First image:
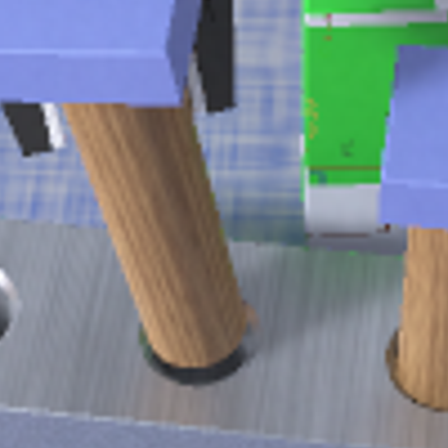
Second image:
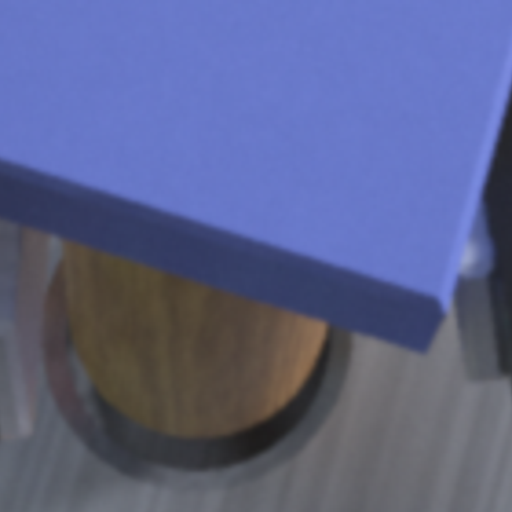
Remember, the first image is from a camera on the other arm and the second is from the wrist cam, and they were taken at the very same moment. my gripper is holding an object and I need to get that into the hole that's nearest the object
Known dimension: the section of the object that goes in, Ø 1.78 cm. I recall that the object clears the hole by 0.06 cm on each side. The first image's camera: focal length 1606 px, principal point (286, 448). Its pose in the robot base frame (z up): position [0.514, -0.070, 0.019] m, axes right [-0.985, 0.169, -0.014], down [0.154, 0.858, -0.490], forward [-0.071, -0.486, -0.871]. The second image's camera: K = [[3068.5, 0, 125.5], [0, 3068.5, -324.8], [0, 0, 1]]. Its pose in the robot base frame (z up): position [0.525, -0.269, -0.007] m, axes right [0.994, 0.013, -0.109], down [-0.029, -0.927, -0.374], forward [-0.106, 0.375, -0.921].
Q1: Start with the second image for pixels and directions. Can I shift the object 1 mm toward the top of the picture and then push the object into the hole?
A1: No. That move goes the wrong way. Tilt the object's top 6 degrees to the left, pivoting on its tip. Shift the object 1 mm toward the bottom of the picture. Then slide it straight in.
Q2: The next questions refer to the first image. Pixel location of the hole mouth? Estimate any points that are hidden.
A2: (200, 334)
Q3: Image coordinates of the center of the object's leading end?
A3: (196, 324)
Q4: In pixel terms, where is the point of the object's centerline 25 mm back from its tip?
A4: (171, 243)
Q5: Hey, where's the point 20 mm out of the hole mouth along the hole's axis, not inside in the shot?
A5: (193, 269)
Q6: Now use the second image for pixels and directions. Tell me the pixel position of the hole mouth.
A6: (195, 331)
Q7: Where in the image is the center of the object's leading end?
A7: (196, 306)
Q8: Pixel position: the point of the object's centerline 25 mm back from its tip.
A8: (205, 229)
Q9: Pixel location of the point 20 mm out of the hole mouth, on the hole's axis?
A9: (168, 276)
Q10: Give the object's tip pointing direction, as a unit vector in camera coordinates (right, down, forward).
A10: [0.00, 0.38, 0.93]
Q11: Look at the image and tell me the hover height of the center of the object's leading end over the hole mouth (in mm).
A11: 5 mm
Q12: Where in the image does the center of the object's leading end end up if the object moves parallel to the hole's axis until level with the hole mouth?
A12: (202, 318)
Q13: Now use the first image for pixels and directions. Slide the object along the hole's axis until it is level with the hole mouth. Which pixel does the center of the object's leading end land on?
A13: (198, 338)
